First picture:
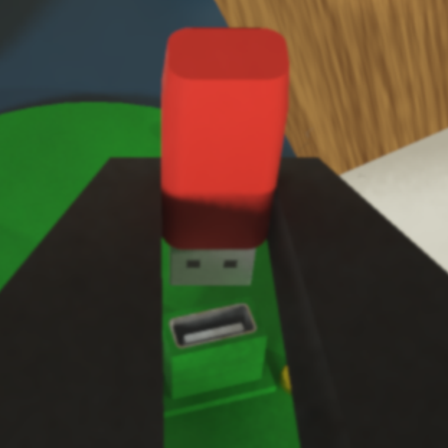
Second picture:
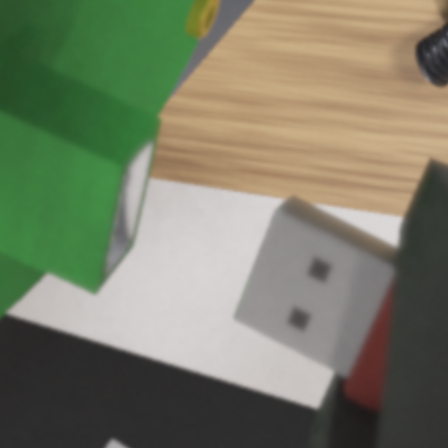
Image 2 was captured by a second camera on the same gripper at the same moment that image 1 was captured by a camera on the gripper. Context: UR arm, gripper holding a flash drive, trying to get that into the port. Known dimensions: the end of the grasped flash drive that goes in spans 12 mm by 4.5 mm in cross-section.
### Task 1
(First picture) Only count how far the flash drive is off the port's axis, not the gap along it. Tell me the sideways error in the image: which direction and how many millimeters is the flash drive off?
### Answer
Left, 1.0 mm

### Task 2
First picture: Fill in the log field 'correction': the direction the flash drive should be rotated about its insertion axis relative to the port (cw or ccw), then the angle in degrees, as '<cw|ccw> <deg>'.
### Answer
ccw 14

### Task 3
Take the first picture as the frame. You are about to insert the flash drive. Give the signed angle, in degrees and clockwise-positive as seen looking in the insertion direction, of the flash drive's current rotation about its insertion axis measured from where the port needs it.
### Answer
+14°

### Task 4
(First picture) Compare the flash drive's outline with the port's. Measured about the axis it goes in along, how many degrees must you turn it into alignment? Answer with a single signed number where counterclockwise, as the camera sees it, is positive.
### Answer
+14 degrees

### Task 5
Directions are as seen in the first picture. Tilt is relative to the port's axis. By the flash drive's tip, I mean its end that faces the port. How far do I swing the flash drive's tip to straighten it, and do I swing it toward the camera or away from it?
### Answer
3°, toward the camera
